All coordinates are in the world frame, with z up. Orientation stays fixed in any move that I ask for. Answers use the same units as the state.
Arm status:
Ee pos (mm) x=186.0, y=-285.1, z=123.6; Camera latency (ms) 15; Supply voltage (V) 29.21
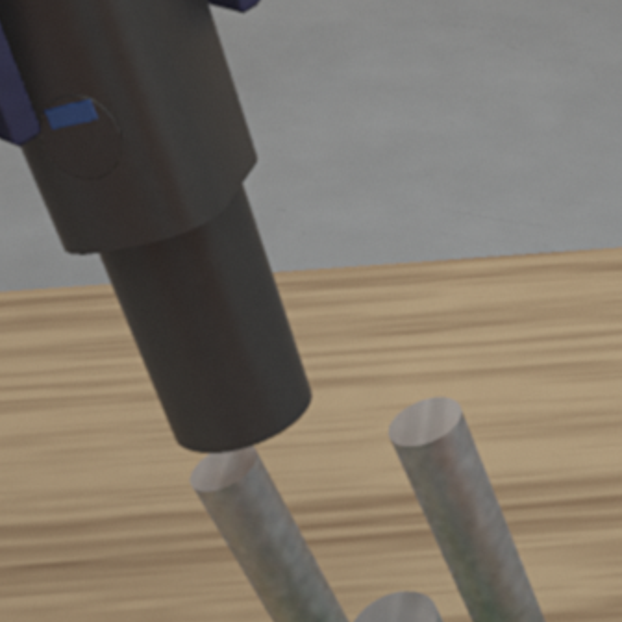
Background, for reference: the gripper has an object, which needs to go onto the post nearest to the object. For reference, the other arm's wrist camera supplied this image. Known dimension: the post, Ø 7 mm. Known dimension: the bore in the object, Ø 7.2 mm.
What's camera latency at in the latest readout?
15 ms

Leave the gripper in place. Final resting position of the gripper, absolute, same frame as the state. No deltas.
x=186.0, y=-285.1, z=123.6
